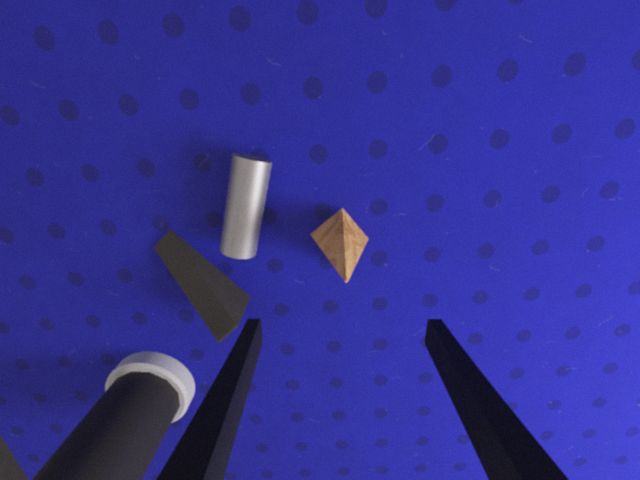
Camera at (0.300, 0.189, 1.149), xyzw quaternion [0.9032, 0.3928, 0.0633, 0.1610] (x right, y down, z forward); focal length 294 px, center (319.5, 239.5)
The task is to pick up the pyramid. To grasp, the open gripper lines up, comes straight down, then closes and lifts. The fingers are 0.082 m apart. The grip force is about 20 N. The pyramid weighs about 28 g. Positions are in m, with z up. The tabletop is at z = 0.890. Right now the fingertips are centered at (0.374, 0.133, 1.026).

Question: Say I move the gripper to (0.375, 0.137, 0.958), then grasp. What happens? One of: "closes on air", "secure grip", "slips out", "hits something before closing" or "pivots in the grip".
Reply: secure grip
